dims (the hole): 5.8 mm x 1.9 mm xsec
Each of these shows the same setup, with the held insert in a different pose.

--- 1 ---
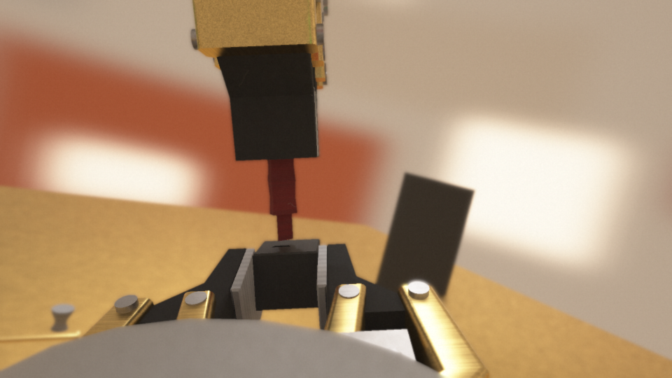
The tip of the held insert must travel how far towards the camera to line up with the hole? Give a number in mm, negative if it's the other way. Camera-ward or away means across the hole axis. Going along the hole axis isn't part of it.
1.7
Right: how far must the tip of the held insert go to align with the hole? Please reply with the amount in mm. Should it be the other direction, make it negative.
-1.2
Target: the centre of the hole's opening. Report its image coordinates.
(281, 246)
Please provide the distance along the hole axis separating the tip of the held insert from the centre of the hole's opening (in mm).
1.5 mm

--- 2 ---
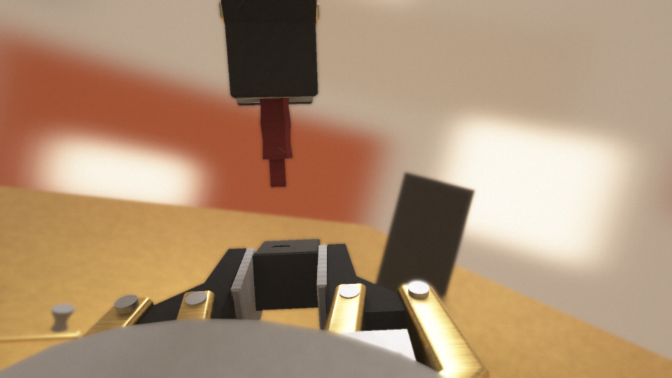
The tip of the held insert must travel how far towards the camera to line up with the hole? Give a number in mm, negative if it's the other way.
-3.7
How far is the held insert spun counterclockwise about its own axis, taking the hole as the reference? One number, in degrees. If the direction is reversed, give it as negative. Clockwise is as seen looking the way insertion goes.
-17
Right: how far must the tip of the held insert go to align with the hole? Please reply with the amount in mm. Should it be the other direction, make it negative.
-0.4
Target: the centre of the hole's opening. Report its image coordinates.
(281, 246)
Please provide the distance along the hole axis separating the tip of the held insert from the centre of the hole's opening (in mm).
17.8 mm

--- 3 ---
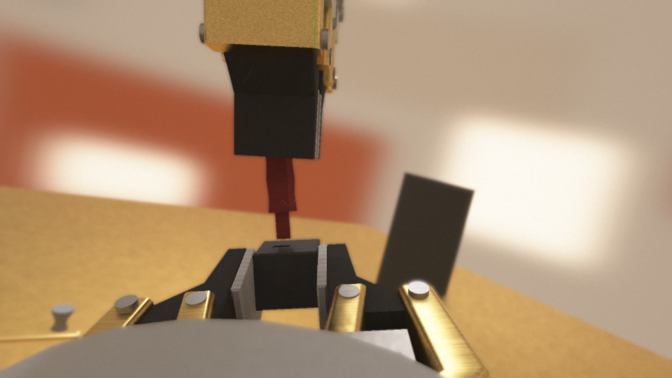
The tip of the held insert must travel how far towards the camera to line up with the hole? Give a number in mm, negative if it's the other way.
-0.7
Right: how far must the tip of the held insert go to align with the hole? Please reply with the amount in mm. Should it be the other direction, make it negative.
-1.1
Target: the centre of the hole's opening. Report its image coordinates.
(281, 246)
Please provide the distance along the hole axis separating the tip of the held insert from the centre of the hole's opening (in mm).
2.2 mm
